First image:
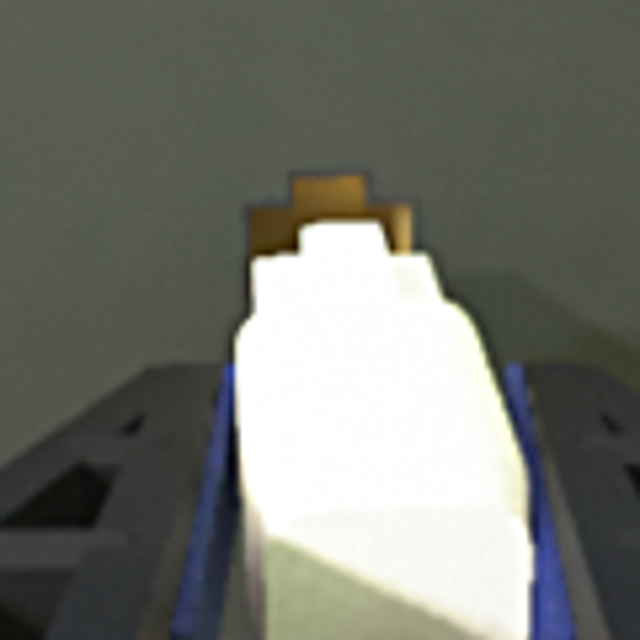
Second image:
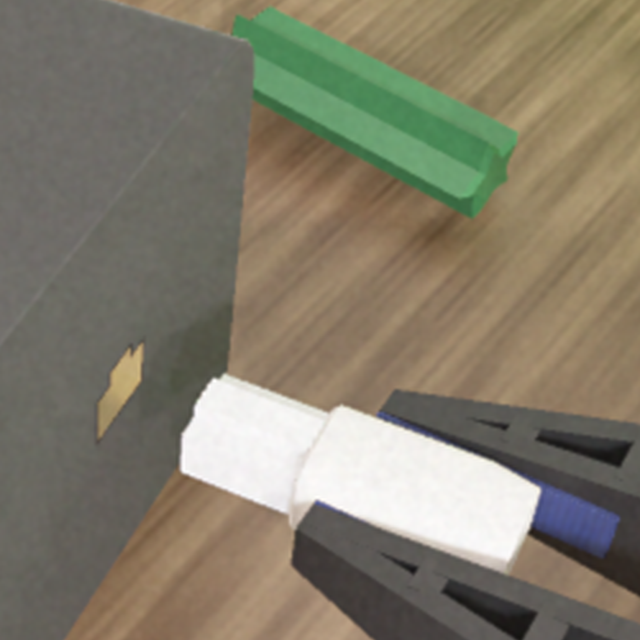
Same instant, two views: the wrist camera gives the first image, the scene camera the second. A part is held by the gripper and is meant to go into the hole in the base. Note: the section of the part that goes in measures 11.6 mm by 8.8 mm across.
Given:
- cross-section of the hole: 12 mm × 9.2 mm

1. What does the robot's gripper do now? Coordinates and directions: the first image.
It's lined up and straight, so slide it straight in.

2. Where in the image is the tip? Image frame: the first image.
x=341, y=302

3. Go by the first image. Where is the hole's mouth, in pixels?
x=331, y=250

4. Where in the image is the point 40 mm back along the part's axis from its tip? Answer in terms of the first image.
x=396, y=592

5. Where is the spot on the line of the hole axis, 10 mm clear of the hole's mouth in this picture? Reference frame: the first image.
x=340, y=296

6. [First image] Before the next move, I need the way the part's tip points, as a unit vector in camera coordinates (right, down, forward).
[-0.08, -0.45, 0.89]

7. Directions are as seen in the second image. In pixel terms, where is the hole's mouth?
x=120, y=391

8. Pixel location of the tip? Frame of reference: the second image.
x=200, y=421

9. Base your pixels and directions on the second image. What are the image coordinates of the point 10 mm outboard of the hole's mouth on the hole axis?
x=191, y=418

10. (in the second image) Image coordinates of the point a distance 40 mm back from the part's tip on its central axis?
x=511, y=542

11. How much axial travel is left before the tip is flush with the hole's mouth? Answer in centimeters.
1.13 cm

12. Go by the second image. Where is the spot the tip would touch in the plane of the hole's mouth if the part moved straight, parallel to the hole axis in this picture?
x=120, y=390

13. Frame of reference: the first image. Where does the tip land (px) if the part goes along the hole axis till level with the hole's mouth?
x=330, y=250
